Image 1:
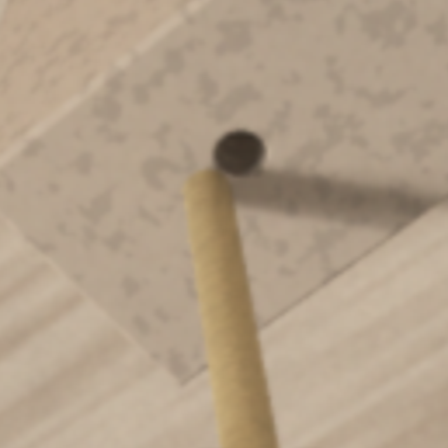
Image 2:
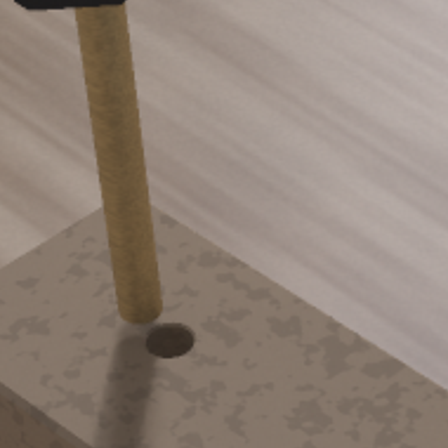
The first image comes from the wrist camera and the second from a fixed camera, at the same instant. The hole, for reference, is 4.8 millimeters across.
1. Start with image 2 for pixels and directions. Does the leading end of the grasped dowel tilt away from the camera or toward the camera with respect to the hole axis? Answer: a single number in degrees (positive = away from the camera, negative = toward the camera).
+6

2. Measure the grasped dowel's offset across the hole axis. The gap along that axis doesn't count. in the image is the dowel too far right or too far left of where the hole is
too far left

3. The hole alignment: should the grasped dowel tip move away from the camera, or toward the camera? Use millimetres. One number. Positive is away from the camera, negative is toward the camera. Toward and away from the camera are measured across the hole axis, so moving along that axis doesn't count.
-3
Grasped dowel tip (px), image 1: (207, 189)
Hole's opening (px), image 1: (241, 155)
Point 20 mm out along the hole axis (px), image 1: (239, 271)
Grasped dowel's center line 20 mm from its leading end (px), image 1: (226, 307)
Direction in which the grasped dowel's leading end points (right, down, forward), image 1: [-0.10, -0.60, 0.79]
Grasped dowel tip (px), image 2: (140, 309)
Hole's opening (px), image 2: (169, 340)
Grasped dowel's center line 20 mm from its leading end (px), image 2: (121, 163)
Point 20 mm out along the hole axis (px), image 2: (151, 181)
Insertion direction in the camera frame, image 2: [-0.03, 0.71, 0.70]
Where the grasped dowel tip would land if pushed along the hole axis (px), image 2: (142, 321)
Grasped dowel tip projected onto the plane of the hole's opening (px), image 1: (207, 180)

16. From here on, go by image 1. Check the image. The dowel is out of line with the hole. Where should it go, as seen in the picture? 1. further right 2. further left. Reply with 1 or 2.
1

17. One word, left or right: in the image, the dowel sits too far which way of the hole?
left

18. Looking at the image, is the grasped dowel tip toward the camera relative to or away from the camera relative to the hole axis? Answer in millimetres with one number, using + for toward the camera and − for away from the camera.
-3

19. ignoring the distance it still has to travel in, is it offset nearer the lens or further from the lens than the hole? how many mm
further from the lens, 3 mm
